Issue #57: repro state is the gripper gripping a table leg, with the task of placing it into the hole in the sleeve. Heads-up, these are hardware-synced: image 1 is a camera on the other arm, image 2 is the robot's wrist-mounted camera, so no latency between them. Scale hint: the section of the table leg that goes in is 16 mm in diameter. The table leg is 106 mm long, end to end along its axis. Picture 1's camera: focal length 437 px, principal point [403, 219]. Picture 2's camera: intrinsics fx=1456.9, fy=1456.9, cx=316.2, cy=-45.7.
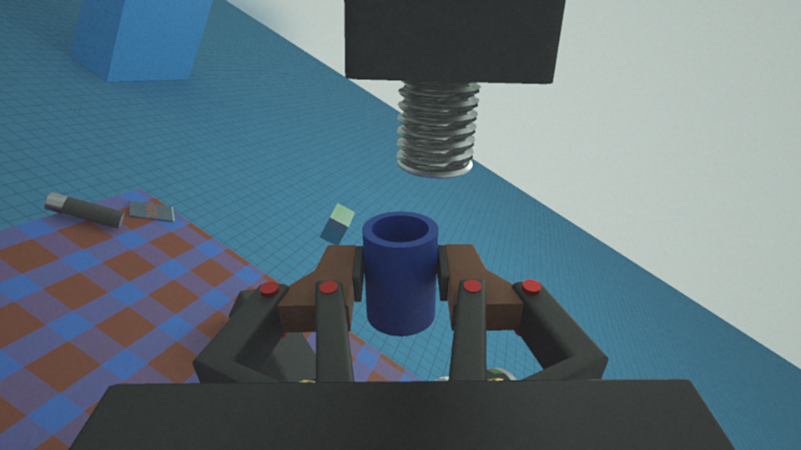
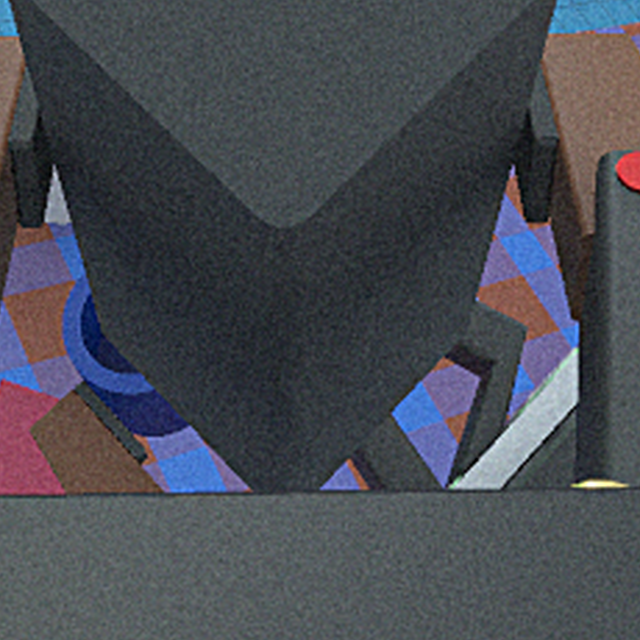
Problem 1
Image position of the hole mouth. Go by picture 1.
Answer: [400, 228]

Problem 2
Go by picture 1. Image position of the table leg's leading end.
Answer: [434, 165]

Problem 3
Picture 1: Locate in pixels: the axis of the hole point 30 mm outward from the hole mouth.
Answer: [399, 127]

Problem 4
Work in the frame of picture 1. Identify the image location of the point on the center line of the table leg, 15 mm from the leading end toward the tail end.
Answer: [439, 91]

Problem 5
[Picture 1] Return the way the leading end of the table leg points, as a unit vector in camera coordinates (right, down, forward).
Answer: [-0.03, 0.89, 0.46]

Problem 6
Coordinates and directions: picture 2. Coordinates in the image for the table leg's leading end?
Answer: [285, 365]

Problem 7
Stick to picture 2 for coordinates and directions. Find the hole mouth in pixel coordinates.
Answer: [134, 319]

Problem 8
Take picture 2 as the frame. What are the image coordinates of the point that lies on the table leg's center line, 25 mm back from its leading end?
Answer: [285, 308]

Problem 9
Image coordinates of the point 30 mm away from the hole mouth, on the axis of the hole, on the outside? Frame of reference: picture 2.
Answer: [108, 258]

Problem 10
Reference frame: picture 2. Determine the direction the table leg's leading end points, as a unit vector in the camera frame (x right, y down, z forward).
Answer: [-0.02, 0.51, 0.86]

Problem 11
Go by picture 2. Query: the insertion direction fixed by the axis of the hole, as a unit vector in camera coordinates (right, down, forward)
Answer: [0.01, 0.50, 0.87]

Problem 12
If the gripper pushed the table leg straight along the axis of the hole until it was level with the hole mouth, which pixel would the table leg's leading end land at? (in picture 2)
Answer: [291, 415]

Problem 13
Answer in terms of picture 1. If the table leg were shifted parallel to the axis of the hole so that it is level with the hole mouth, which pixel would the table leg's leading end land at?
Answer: [430, 282]

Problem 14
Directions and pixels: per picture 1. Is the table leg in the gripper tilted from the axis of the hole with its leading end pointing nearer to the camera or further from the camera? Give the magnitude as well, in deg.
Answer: 0.5° further

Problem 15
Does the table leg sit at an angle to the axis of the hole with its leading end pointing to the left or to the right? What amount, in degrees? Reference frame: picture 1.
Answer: 1.8° left

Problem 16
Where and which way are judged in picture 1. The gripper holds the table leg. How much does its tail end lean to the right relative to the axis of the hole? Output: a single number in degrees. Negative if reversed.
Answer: 1.8

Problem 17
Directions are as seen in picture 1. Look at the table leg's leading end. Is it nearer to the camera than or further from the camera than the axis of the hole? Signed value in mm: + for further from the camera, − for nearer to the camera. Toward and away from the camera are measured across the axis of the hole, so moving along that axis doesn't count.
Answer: -27.1

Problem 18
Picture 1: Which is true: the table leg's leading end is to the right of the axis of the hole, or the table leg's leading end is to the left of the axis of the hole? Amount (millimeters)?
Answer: 8.1 mm right

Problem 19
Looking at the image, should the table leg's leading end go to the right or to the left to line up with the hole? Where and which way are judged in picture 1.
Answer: Left
